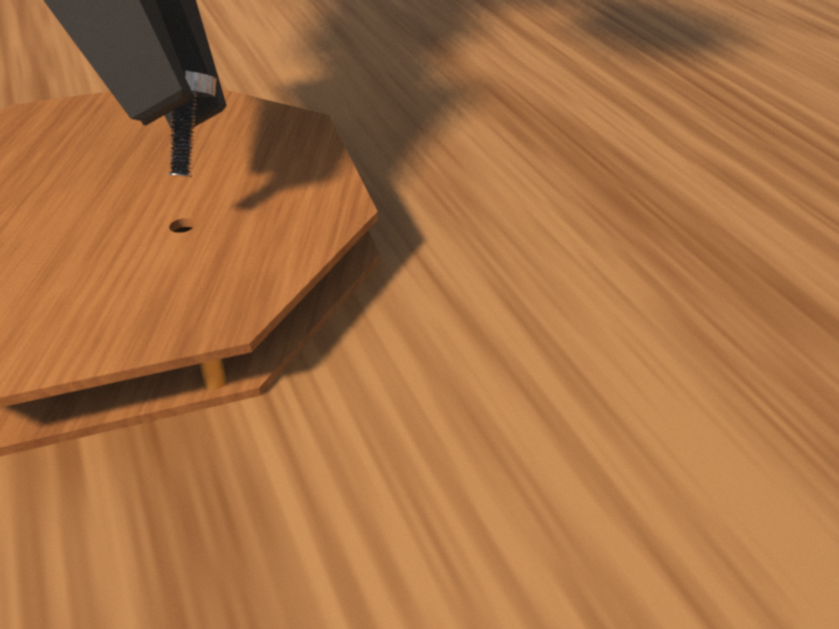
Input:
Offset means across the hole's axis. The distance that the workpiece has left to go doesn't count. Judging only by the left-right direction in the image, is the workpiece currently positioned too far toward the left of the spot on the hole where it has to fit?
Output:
No

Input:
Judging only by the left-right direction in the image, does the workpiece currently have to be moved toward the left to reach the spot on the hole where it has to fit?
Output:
Yes

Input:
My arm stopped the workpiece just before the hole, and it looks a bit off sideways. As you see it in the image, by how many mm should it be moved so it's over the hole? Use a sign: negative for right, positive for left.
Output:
+2 mm

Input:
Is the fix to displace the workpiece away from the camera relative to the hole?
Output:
Yes

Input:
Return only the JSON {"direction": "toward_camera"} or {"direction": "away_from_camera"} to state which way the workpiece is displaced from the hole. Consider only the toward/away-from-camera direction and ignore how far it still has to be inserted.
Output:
{"direction": "toward_camera"}

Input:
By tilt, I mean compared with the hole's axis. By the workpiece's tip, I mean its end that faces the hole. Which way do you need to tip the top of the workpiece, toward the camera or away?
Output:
toward

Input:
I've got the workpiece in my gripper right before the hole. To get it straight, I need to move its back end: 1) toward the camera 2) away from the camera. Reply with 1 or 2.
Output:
1

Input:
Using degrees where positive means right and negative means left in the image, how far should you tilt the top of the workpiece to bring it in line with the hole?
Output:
-16°
